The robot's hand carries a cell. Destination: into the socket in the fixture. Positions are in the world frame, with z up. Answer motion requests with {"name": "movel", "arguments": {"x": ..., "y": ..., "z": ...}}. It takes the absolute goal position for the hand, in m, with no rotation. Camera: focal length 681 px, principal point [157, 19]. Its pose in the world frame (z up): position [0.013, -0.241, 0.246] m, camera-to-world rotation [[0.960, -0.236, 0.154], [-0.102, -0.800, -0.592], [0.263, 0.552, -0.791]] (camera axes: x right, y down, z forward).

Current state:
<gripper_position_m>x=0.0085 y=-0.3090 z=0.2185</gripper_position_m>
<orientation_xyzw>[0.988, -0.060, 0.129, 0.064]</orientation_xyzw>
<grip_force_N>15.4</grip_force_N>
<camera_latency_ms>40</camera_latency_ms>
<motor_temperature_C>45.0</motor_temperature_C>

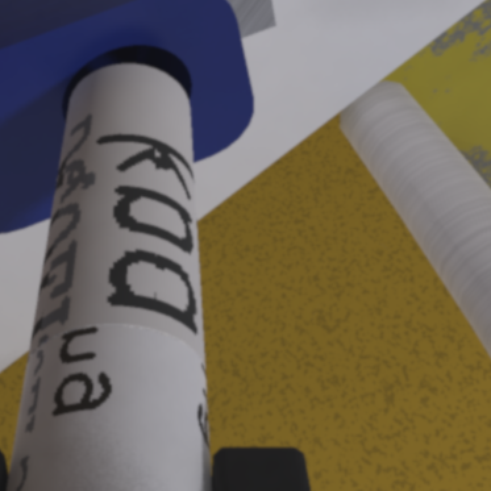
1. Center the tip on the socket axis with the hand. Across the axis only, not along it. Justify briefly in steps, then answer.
Now at x=0.0085 y=-0.3090 z=0.2185
Move by x=0.0006 y=-0.0017 z=0.0000
x: 0.0085 + 0.0006 = 0.0091
y: -0.3090 - 0.0017 = -0.3107
z: 0.2185 + 0.0000 = 0.2185
=> {"name": "movel", "arguments": {"x": 0.0091, "y": -0.3107, "z": 0.2185}}
